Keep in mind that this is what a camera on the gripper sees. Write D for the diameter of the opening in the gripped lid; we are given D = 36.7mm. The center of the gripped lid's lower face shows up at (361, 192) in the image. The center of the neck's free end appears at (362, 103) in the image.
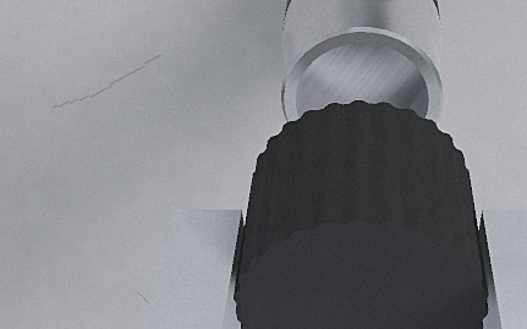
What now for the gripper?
It's lined up and straight, so push it straight on.
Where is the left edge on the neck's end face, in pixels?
(284, 103)
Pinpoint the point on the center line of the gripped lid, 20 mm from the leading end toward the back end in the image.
(361, 267)
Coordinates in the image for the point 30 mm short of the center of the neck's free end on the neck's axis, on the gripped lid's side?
(362, 191)
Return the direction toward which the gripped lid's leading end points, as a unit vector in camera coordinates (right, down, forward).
[0.00, -0.73, 0.69]
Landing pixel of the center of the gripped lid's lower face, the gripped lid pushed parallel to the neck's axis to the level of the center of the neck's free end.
(361, 103)
